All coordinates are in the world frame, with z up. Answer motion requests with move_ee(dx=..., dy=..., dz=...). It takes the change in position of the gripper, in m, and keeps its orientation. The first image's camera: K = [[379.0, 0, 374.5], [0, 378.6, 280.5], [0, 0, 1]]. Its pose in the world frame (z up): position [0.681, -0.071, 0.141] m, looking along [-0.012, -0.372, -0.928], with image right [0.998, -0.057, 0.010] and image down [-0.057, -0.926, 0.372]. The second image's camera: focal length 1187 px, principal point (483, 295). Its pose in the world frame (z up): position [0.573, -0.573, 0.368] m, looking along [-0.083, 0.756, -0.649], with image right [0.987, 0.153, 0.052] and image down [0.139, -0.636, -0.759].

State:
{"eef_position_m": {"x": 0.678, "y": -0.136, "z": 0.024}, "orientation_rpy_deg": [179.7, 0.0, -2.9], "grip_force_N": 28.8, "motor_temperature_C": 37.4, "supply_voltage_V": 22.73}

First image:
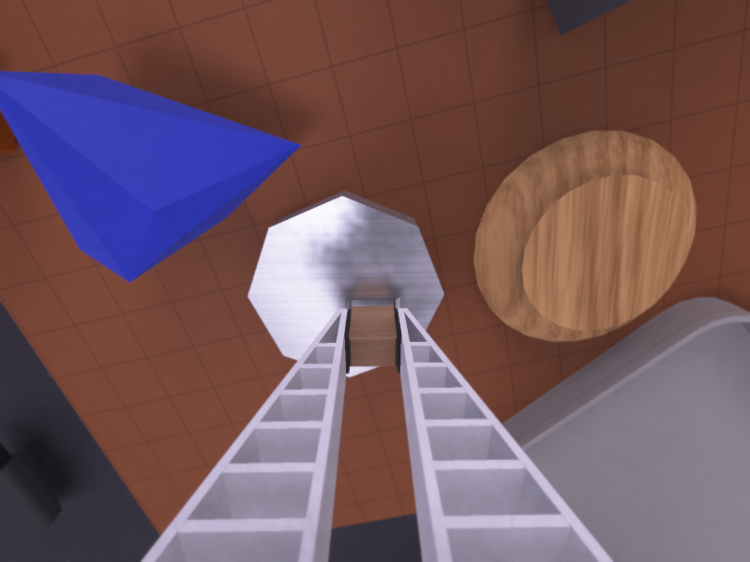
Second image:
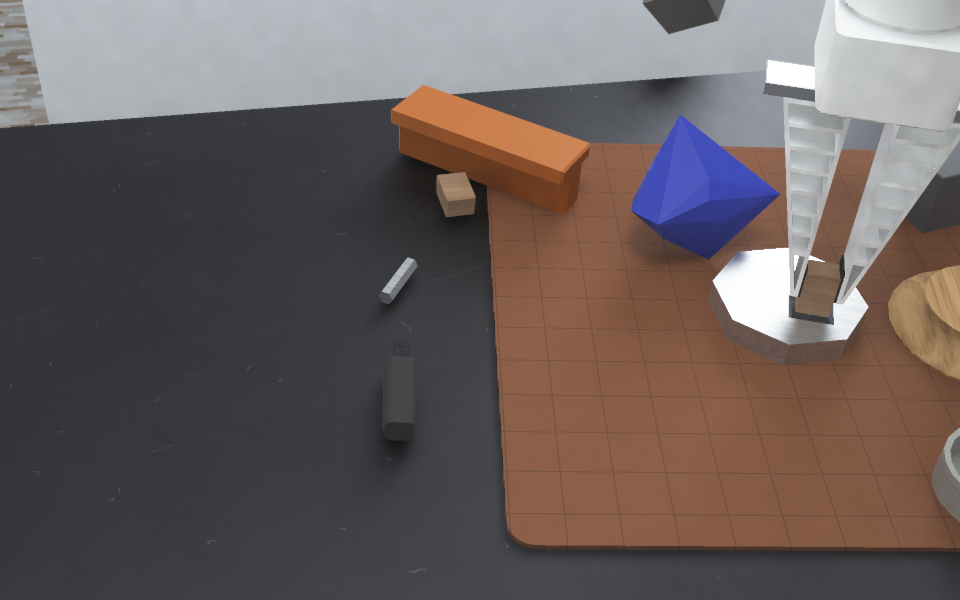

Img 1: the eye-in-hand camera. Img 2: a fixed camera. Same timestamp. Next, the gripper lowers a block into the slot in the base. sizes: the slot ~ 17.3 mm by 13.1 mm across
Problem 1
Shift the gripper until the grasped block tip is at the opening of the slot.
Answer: move_ee(dx=0.000, dy=0.000, dz=-0.001)
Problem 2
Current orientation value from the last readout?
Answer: [179.7, 0.0, -2.9]
